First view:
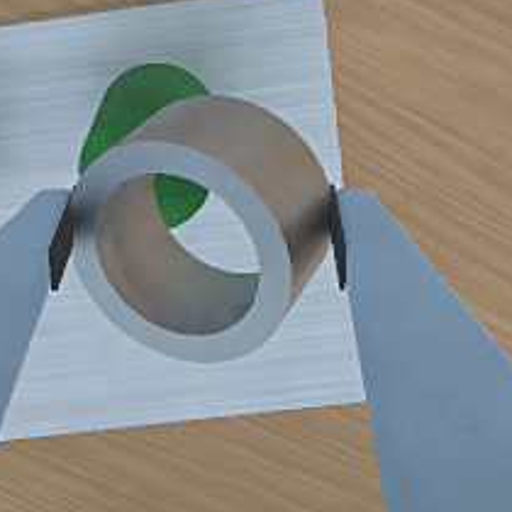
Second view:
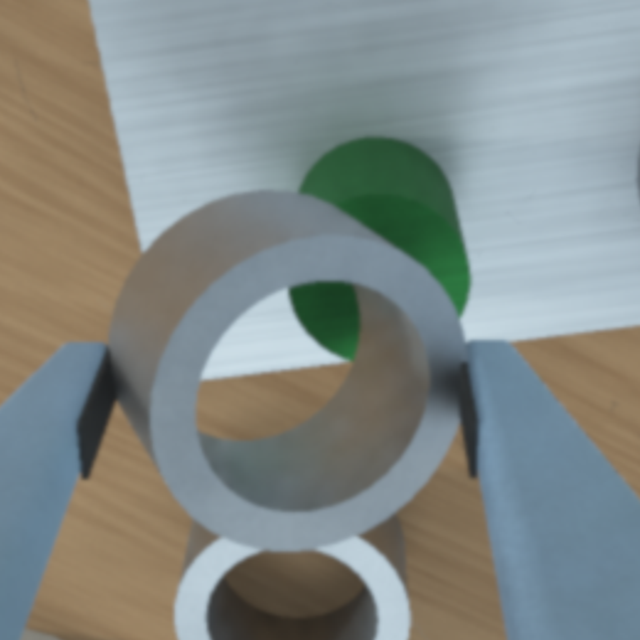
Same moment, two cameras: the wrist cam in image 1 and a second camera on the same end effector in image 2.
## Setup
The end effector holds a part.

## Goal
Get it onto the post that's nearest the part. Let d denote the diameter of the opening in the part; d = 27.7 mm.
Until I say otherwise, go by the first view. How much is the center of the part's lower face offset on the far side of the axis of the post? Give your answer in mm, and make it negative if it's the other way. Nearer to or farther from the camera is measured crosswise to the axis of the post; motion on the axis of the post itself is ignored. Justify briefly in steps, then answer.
The first view: leading end at (227, 200), post at (145, 172)
The second view: leading end at (257, 337), post at (378, 282)
Let g be the gap along the axis, d the offset away from the first view's camera, and s the offset to the right in the first view
s ≈ 14.9 mm
In the first view it looks 1.3 mm out along the axis: 0.4 g + 0.91 d - 0.09 s = 1.3
In the second view it looks 6.0 mm out along the axis: 0.36 g - 0.91 d - 0.2 s = 6.0
Solving: g = 15.3 mm, d = -3.8 mm
Final answer: -3.8

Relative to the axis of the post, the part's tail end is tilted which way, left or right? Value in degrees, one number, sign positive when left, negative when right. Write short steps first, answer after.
Leading end at (227, 200)
20 mm back along its center line: (175, 255)
If it were straight, that would be at (225, 255)
The difference has a component of 48.5 px left
At about 6.64 px/mm, that's 48.5 / 6.64 = 7.3 mm
Its tail end leans asin(7.3 / 20) = 21° that way, so its leading end points right
Final answer: 21

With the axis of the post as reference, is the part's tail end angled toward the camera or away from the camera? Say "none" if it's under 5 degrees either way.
Away

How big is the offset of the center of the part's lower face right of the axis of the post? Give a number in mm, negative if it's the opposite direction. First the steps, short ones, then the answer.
Leading end at (227, 200), post at (145, 172)
Gap along the axis ≈ 15.4 mm
Pushed straight on, it lands at (229, 165)
Its miss has a component of 82.0 px right
Scale that way ≈ 5.5 px/mm
Offset = 82.0 / 5.5 = 14.9 mm
Final answer: 14.9

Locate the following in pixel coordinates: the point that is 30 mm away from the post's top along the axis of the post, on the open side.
(127, 247)

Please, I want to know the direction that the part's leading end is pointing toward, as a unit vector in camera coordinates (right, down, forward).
[0.39, -0.41, 0.82]

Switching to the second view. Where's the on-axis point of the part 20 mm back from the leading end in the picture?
(314, 398)

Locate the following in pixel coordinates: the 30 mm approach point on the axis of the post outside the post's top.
(384, 378)

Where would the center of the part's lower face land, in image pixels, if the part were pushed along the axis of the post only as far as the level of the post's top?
(264, 291)
